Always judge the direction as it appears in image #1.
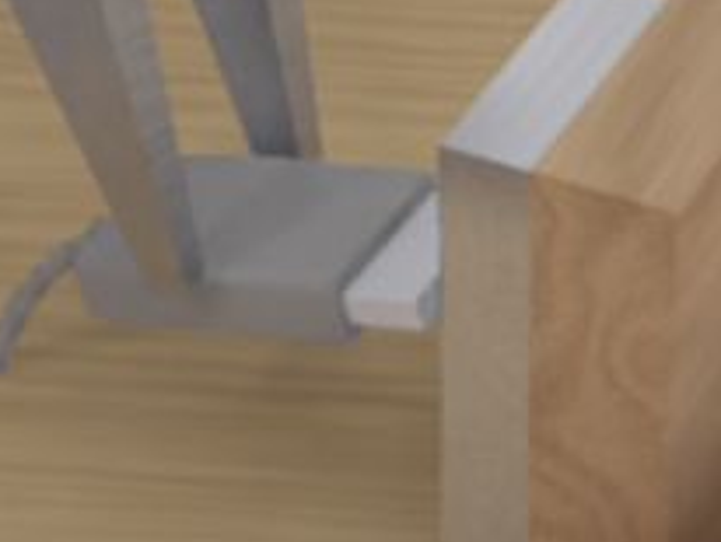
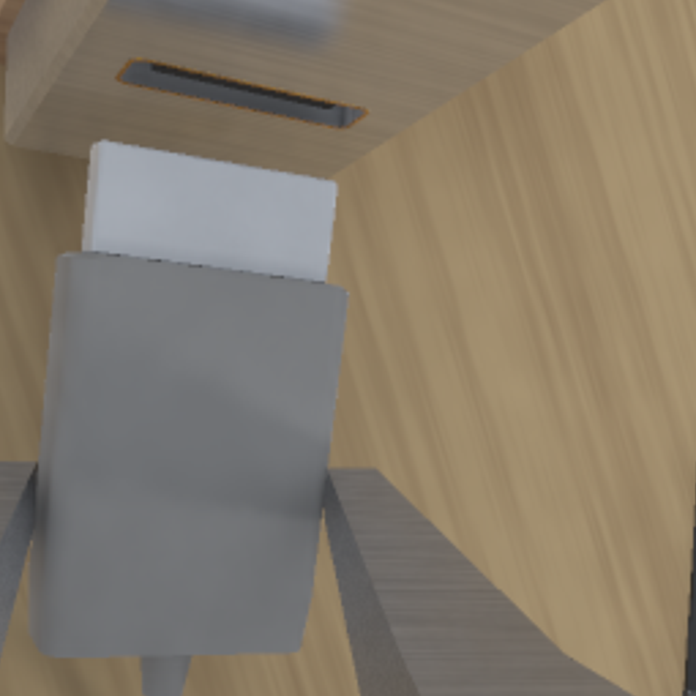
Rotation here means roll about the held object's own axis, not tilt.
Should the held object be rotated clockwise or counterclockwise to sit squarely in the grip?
Clockwise

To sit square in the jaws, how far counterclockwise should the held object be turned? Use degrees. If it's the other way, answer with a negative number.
-18
